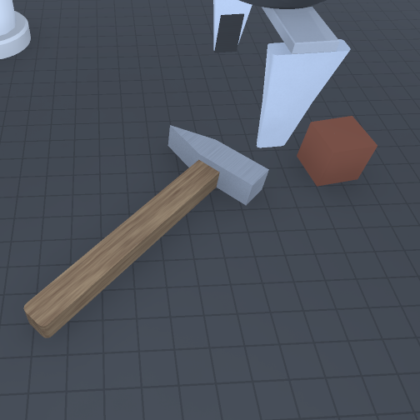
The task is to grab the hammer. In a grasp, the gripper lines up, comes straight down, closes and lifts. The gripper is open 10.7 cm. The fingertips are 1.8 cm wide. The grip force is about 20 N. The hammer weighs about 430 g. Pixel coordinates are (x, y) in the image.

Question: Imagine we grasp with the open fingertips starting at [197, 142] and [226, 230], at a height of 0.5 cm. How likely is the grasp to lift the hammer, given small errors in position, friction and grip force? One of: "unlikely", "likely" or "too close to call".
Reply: too close to call
